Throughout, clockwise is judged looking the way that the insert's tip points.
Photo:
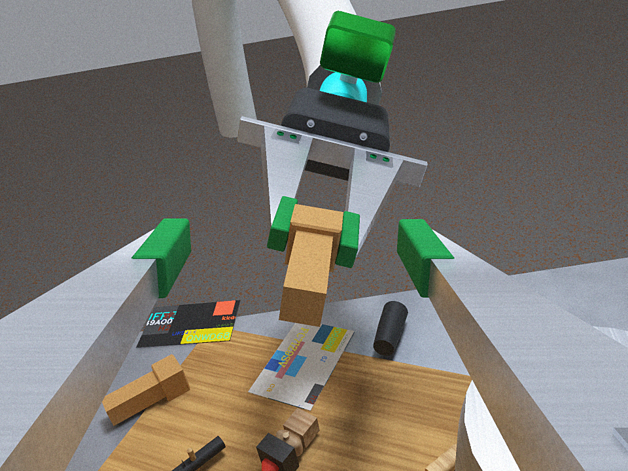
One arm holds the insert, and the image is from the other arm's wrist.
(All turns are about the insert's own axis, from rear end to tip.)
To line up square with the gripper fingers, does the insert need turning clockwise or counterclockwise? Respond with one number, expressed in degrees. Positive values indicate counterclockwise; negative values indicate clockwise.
4
